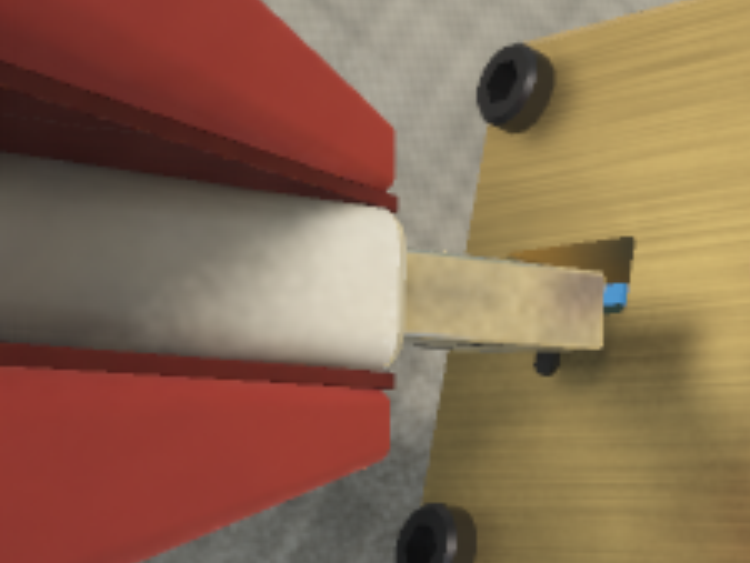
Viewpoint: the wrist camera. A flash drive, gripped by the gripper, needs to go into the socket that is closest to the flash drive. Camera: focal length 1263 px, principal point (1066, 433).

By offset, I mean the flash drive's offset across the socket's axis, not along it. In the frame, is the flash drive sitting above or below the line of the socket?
Below
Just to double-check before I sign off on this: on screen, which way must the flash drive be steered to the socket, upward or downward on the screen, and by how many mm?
Upward, 2.3 mm
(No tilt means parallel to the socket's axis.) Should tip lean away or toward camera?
away
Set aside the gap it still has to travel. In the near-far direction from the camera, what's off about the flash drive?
It's too near the camera.
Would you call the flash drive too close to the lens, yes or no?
Yes
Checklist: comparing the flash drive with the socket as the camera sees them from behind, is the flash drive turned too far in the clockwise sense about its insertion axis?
Yes
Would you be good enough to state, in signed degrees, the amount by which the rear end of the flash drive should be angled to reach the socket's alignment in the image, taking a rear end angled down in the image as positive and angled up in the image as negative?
-12°
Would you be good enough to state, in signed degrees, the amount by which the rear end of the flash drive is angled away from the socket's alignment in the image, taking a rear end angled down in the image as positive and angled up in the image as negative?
+12°
